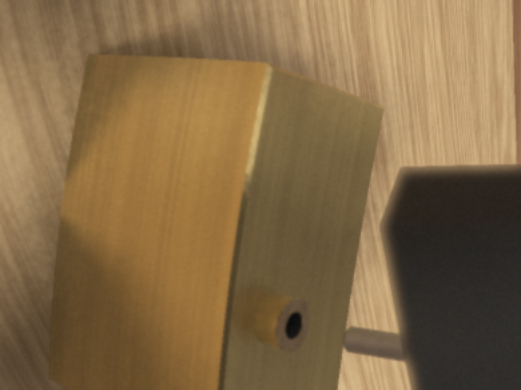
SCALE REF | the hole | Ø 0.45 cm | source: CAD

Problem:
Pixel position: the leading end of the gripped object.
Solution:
(346, 338)
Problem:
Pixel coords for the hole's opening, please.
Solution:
(293, 325)
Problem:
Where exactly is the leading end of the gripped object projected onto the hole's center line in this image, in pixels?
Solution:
(345, 341)
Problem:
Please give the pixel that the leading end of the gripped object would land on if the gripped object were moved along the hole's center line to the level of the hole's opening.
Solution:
(295, 323)
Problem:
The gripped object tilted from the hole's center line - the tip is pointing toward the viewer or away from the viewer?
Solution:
toward
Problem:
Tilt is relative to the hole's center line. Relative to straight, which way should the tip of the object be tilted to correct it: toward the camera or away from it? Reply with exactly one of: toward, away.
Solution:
away
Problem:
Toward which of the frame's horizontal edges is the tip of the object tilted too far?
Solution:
Toward the bottom edge
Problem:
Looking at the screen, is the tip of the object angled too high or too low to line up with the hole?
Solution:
Too low
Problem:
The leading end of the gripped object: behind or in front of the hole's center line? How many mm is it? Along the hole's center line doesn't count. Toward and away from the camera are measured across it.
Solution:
behind, 0.3 mm
